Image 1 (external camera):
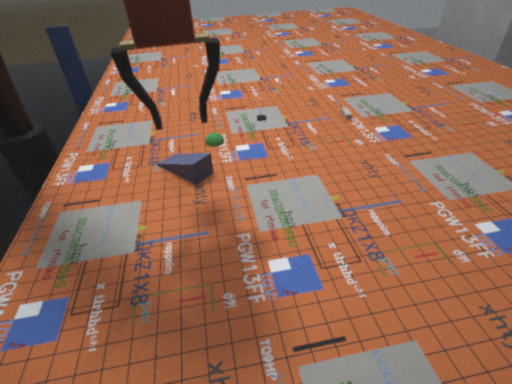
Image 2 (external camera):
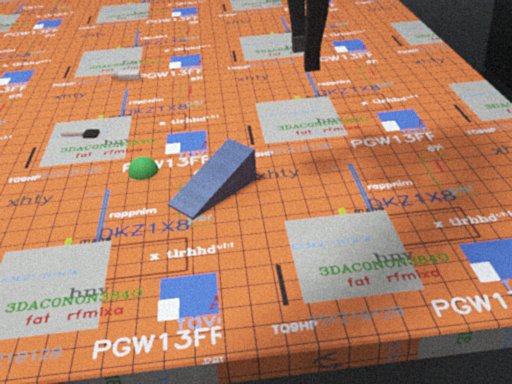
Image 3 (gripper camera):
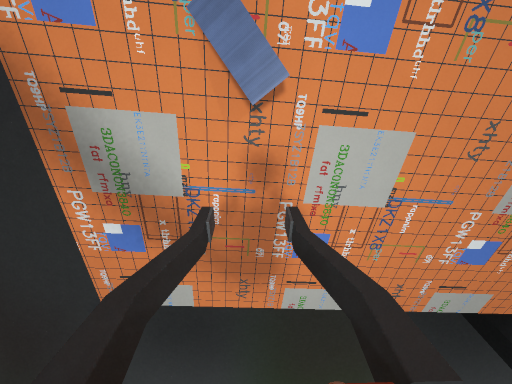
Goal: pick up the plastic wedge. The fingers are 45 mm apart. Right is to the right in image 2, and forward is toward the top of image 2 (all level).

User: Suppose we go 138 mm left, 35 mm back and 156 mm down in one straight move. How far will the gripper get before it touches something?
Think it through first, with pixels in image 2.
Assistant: Path of the gripper's tip: [305, 60] to [184, 212]
Height above the table: 134 mm to -22 mm
After 133 mm, a finger hits the plastic wedge at [229, 145].
Answer: About 133 mm
